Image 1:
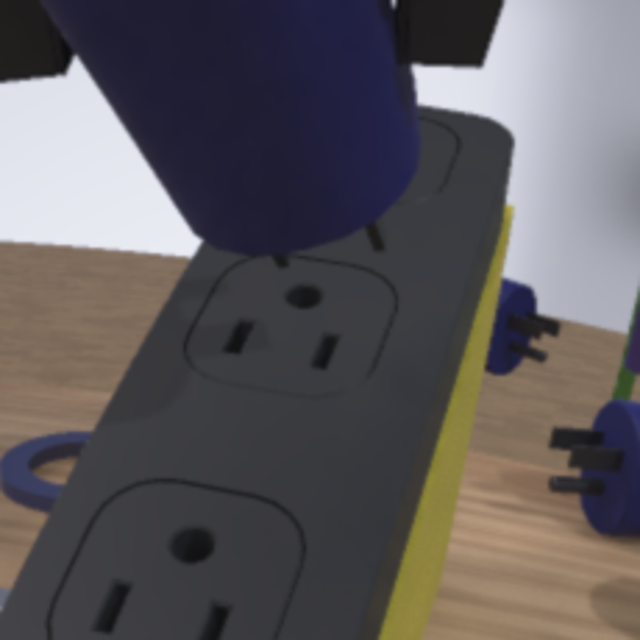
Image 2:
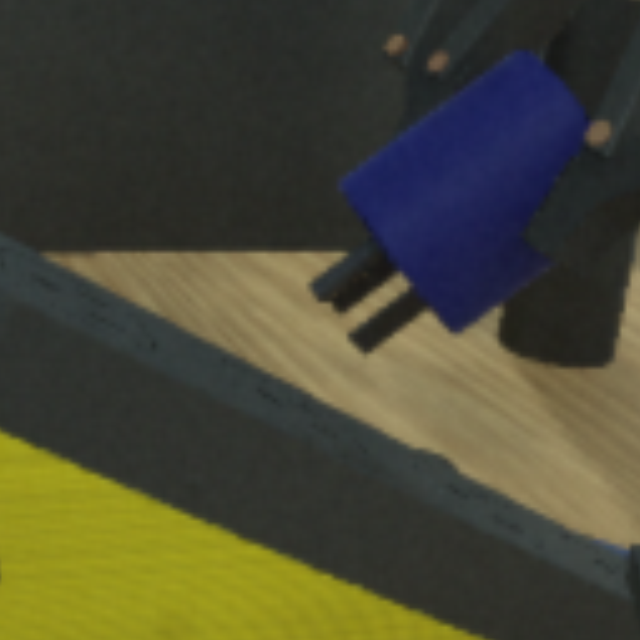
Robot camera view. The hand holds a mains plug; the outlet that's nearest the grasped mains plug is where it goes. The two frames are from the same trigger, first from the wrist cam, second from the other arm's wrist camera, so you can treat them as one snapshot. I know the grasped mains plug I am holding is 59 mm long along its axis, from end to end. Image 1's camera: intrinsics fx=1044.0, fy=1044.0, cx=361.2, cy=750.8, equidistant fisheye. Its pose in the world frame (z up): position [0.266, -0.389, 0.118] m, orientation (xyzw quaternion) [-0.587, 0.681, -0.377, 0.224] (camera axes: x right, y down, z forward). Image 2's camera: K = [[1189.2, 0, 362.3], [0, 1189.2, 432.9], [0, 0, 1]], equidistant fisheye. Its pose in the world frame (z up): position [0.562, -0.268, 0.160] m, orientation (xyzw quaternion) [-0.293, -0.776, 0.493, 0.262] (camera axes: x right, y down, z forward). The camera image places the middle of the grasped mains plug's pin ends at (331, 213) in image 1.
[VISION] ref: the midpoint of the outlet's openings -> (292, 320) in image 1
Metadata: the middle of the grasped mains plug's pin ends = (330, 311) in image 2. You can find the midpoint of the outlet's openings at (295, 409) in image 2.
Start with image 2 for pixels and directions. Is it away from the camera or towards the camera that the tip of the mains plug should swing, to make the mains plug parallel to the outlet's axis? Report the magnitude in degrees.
Towards, 1 degree

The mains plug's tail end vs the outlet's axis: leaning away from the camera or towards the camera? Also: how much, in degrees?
Towards, 1 degree

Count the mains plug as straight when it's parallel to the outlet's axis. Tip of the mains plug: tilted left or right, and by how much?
Left by 21°

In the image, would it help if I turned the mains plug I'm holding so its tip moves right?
Yes

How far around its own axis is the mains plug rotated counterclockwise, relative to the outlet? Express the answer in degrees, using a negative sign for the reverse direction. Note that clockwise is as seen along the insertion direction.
15

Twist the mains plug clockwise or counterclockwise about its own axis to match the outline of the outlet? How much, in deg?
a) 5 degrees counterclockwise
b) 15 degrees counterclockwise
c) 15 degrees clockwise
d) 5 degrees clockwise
c

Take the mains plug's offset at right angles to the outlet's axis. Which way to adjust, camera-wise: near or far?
Near.

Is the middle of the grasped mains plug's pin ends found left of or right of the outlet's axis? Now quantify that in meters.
Left, 0.0042 m

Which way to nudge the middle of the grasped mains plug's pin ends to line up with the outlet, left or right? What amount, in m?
Right, 0.0042 m
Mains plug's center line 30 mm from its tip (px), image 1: (261, 56)
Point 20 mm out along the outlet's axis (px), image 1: (289, 210)
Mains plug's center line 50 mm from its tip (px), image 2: (541, 154)
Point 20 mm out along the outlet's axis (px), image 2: (351, 320)
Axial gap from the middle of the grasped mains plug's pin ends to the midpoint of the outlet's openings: 0.0190 m
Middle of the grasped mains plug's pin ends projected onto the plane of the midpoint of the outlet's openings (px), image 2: (278, 395)
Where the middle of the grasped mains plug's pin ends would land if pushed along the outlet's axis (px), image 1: (331, 316)
